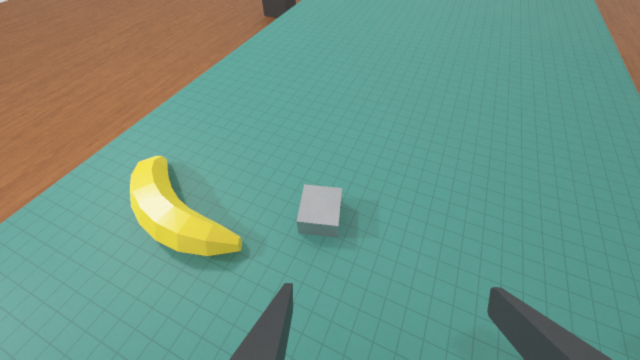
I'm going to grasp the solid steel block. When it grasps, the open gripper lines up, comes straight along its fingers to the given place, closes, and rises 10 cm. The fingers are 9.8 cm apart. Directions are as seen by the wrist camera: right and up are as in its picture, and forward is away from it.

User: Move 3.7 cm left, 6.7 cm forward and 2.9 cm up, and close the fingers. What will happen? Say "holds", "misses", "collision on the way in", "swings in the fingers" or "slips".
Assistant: misses

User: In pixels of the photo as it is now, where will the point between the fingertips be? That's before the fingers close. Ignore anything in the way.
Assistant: (318, 220)

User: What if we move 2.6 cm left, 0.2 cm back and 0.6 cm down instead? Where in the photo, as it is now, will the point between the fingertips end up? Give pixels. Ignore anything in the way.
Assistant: (338, 311)

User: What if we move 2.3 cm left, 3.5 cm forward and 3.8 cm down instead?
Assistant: (339, 334)

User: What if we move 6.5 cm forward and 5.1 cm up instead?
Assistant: (367, 191)

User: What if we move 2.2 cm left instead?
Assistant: (345, 297)
